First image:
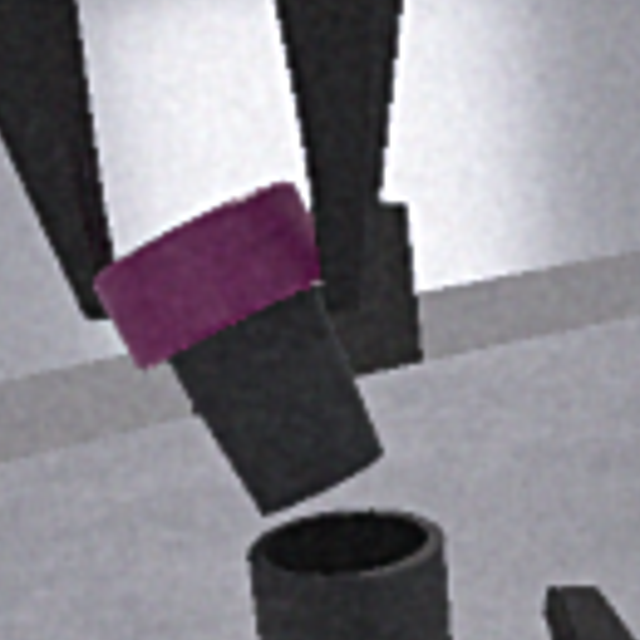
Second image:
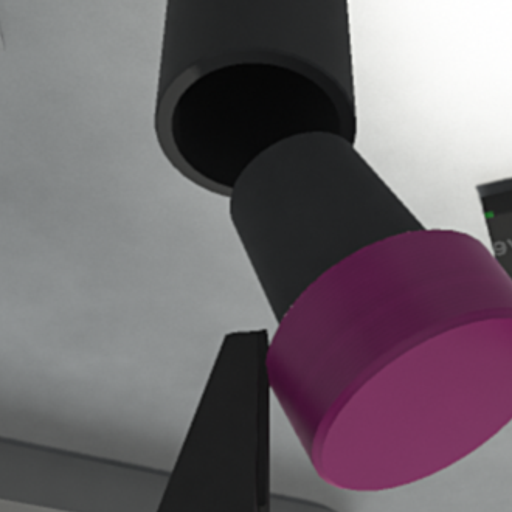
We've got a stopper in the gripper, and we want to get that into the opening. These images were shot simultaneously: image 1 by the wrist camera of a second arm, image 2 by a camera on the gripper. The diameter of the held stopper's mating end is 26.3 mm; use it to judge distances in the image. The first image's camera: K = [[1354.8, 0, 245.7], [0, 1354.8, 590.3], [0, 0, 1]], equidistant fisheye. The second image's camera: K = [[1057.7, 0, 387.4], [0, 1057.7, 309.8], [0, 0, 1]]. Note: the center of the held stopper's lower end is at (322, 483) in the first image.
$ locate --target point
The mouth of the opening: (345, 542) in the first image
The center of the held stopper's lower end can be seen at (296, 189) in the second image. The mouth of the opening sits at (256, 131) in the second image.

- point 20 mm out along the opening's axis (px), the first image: (332, 422)
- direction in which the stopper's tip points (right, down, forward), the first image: [0.46, 0.88, 0.16]
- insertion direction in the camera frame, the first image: [0.12, 0.92, 0.38]
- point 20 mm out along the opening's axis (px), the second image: (255, 221)
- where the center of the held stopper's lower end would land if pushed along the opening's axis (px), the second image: (295, 157)
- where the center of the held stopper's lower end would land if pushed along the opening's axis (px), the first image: (327, 526)
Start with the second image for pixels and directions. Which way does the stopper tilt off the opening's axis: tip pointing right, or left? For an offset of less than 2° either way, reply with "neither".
left
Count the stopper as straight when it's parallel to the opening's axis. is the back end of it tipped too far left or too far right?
right
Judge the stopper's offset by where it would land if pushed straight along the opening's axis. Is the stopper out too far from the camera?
Yes
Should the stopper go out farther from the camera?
No
